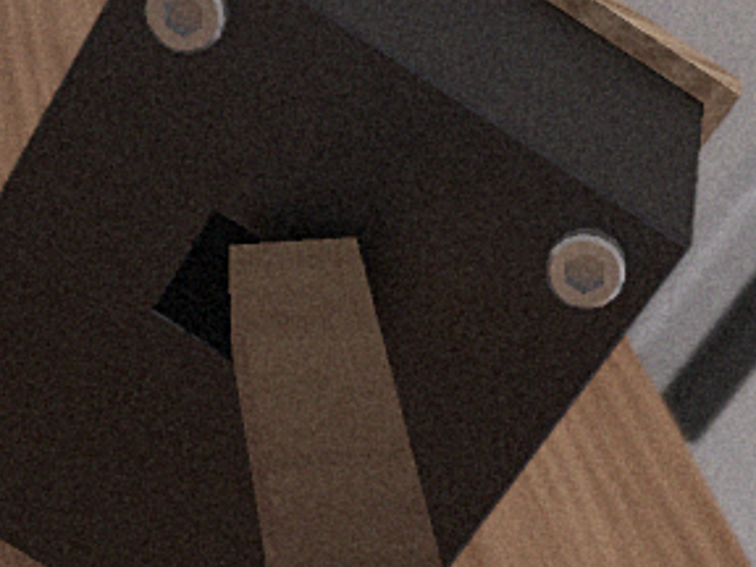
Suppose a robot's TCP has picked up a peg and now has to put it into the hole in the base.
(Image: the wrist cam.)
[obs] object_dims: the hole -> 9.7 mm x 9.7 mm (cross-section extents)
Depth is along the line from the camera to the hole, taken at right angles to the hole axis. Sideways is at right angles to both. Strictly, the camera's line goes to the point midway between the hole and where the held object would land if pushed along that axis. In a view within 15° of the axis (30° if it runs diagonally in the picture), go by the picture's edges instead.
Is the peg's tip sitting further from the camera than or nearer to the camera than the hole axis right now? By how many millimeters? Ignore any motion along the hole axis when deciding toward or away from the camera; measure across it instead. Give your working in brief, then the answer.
Tip at (292, 294), hole at (237, 295)
Gap along the axis ≈ 2.4 mm
Pushed straight in, it lands at (299, 282)
Its miss has a component of 41.2 px nearer to the camera
Scale that way ≈ 12.04 px/mm
Offset = 41.2 / 12.04 = 3.4 mm
=> nearer, 3.4 mm
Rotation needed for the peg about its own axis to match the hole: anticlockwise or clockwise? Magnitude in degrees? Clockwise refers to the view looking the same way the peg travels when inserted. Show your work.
Across its tip, its midline runs from (230, 299) to (355, 290)
Matched to the hole, that would run from (238, 271) to (346, 317)
So it's rolled about 30° anticlockwise
=> clockwise, 30 degrees
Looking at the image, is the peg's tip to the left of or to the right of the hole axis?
right
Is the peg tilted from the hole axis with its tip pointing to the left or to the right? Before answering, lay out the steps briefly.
Tip at (292, 294)
30 mm back along its center line: (347, 553)
If it were straight, that would be at (200, 472)
The difference has a component of 169.7 px to the right
At about 15.95 px/mm, that's 169.7 / 15.95 = 10.6 mm
Its tail end leans asin(10.6 / 30) = 21° that way, so its tip points to the left
=> left
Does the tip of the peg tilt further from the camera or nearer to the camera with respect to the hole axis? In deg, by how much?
nearer, 2 degrees
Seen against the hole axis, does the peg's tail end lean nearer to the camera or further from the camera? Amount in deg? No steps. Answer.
further, 2 degrees
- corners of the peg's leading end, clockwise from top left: (229, 245), (355, 237), (354, 342), (231, 350)
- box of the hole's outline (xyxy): [152, 211, 324, 377]
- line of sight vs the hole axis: 25 degrees
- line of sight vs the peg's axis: 34 degrees
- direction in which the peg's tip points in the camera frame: [-0.13, -0.60, 0.79]
